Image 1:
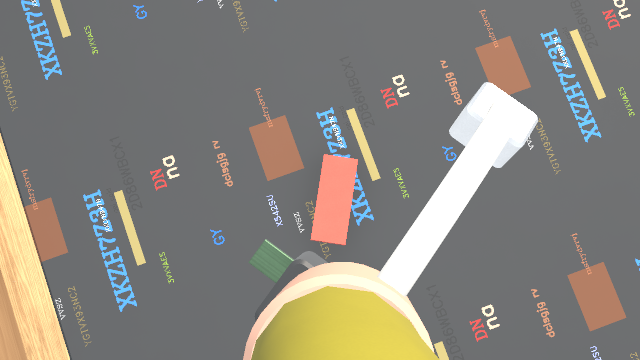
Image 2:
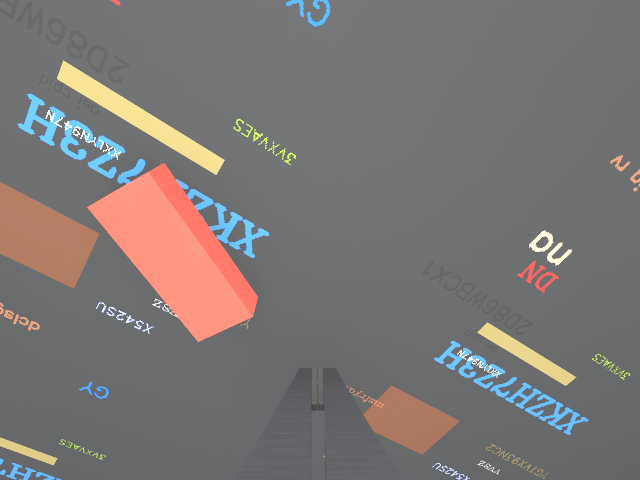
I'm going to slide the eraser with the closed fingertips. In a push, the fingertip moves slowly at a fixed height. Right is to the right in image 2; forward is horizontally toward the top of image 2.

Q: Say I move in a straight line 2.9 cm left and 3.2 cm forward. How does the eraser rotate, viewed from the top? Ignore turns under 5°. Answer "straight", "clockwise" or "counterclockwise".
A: straight

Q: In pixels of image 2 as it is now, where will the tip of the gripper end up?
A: [231, 300]
